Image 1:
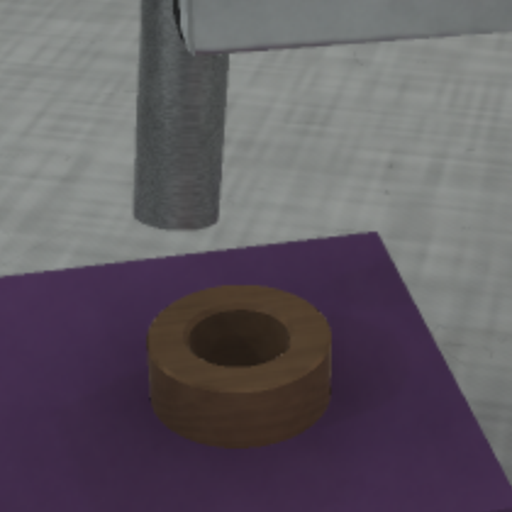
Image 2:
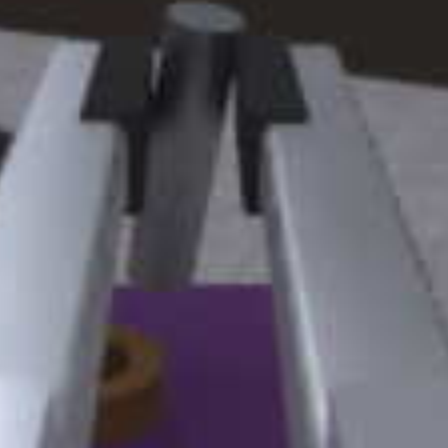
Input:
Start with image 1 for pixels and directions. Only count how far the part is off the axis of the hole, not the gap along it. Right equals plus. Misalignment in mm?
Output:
-7 mm
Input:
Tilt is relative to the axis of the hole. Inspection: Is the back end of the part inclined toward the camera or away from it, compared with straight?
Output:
The back end is inclined 10° away from the camera.
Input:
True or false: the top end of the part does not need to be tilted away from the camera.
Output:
True
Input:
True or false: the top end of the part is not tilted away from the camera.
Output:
False
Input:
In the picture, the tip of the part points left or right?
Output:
left
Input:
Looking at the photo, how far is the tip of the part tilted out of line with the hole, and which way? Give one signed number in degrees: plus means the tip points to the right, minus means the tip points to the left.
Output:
-6°
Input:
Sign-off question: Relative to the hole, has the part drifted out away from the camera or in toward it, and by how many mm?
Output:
Out away from the camera, 10 mm
